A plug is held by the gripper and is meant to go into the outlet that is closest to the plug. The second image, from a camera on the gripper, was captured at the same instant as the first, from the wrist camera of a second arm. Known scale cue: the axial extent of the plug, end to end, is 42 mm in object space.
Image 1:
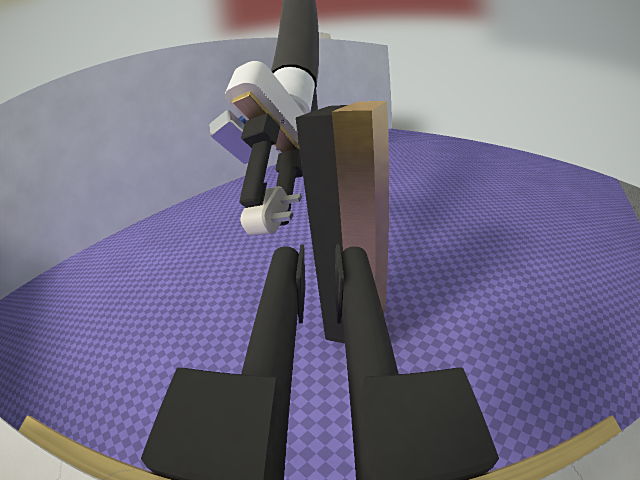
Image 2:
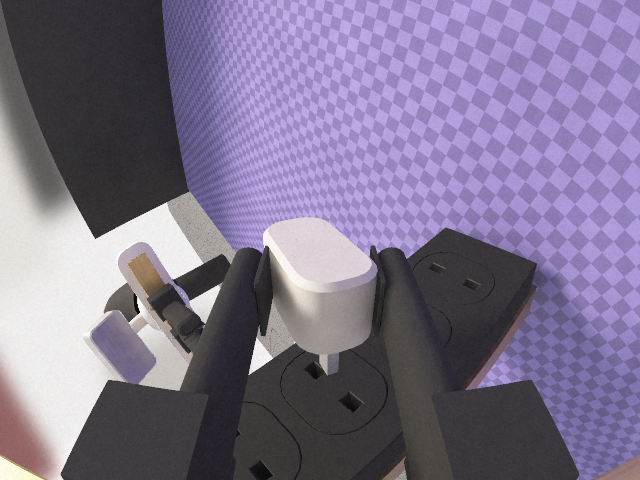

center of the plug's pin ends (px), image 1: [296, 206]
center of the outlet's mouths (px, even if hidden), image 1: [322, 204]
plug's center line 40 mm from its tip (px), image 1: [256, 212]
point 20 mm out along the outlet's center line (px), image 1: [299, 203]
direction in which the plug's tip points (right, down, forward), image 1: [0.90, -0.06, -0.44]
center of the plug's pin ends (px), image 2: [315, 347]
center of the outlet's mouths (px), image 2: [332, 385]
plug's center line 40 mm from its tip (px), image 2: [314, 251]
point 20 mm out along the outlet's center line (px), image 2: [325, 356]
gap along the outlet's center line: 20 mm
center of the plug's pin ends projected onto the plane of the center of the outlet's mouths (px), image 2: [324, 378]
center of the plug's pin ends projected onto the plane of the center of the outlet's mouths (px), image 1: [320, 207]
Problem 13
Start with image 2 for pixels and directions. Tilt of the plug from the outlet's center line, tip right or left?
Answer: left
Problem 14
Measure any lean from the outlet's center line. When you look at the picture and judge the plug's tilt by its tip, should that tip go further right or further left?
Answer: The tip should go further right.
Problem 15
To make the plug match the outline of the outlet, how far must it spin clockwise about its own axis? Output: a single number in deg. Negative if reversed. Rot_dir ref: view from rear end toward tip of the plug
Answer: -16
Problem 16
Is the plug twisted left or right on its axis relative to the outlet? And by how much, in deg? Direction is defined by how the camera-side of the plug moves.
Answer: left, 16°
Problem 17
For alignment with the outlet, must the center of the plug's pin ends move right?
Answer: yes
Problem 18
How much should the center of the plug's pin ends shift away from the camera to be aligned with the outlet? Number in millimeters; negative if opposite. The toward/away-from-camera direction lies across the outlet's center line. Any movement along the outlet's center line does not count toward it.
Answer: -5
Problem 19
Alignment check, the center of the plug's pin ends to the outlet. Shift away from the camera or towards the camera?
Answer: towards
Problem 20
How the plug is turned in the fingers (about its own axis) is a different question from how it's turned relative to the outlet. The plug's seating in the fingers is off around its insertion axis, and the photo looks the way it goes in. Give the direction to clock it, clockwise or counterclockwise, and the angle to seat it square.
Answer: clockwise, 24°
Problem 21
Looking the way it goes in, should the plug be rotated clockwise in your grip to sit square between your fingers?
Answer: Yes
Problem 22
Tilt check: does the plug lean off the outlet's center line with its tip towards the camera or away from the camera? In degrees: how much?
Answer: towards, 5°
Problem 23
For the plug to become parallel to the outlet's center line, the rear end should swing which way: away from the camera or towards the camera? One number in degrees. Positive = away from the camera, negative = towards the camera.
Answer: -5
